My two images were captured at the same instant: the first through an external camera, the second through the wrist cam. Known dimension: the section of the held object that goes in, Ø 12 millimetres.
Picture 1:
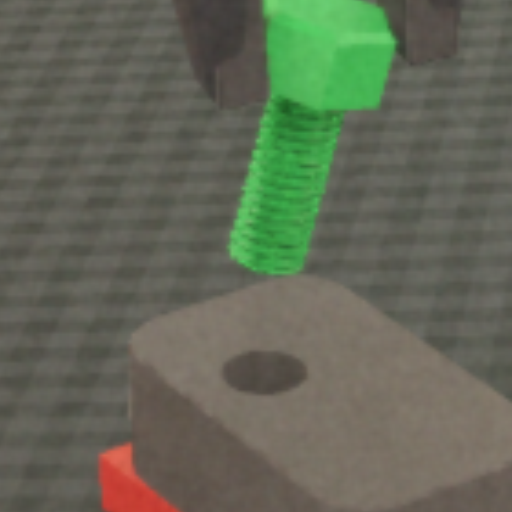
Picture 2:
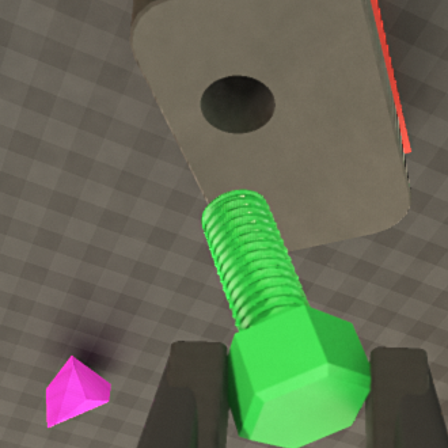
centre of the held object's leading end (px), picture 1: [265, 258]
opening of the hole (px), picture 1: [264, 372]
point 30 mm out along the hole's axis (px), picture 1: [263, 202]
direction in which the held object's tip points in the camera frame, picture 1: [-0.18, 0.87, 0.45]
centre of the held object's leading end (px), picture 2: [234, 213]
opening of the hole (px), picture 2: [237, 105]
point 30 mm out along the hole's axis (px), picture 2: [240, 229]
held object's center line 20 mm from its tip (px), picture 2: [268, 303]
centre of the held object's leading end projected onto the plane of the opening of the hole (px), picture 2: [232, 122]
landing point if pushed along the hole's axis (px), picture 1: [266, 386]

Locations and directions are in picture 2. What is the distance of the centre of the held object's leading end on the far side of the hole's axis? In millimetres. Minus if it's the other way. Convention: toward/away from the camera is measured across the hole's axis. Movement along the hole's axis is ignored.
4

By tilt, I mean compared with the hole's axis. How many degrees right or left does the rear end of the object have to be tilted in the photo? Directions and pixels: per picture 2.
15° left.

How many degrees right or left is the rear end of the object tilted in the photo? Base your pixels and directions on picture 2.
15° right.
